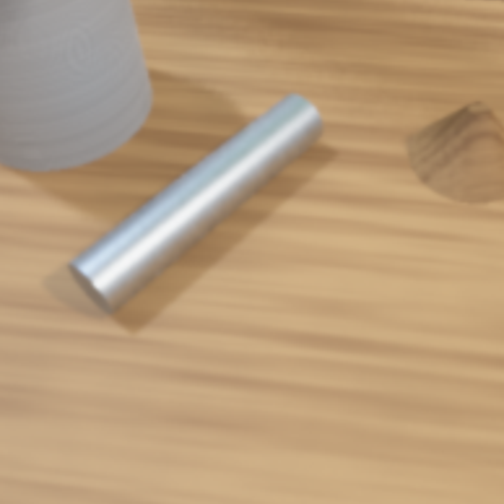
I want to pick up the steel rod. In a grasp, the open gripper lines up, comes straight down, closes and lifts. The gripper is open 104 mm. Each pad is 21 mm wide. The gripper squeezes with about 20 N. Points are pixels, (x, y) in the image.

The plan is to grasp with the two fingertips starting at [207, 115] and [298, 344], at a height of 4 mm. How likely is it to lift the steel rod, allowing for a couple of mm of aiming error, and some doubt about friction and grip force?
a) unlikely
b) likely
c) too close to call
b
